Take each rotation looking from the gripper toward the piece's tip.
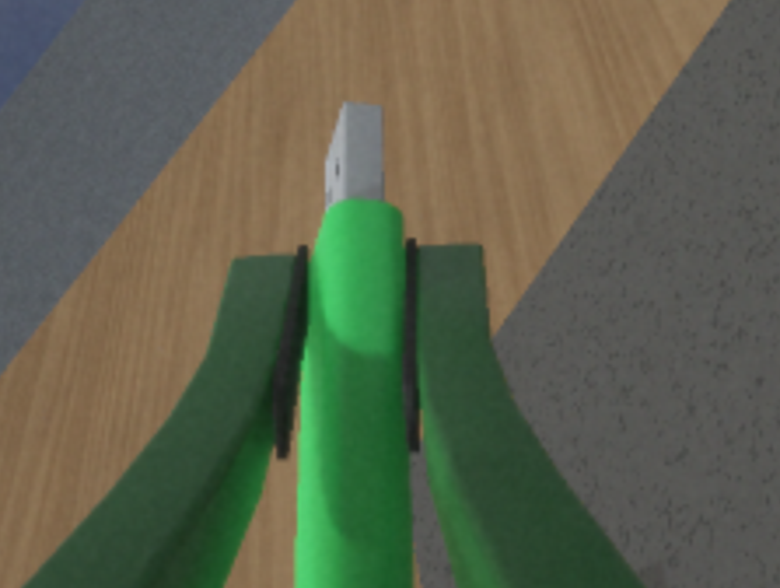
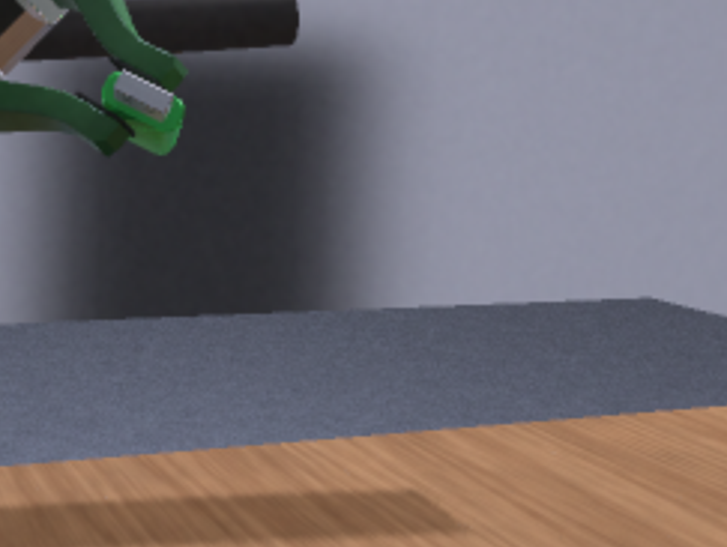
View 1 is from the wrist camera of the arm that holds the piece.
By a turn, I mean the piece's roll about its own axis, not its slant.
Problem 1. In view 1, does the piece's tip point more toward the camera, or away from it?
Away
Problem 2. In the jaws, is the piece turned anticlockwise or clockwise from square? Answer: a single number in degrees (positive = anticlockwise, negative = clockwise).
-15.6
